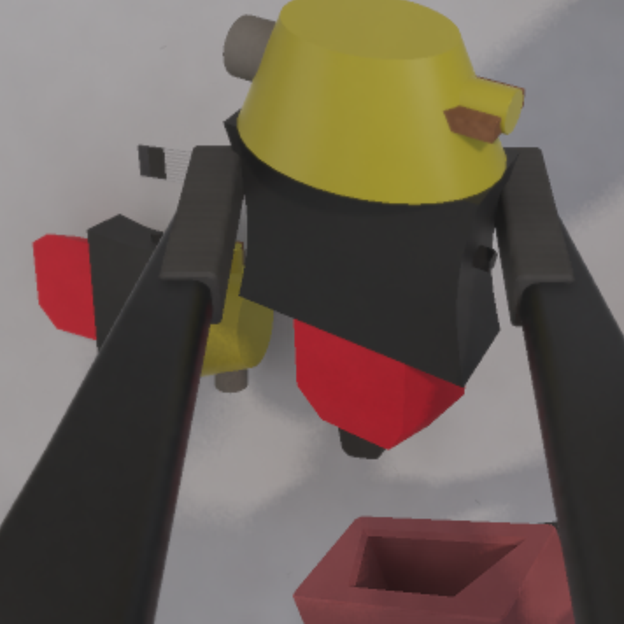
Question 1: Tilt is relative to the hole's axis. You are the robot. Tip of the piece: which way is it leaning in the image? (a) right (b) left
b
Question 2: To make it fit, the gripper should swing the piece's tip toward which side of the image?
Right
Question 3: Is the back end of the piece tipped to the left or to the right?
right
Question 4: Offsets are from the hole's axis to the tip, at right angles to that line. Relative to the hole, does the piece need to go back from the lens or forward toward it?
Back from the lens, 1.3 mm.
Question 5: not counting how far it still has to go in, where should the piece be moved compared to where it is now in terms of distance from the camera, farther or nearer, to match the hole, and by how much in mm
farther, 1.3 mm
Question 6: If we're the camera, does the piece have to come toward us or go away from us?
away from us
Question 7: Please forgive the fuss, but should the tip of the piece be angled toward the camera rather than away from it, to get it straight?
Yes
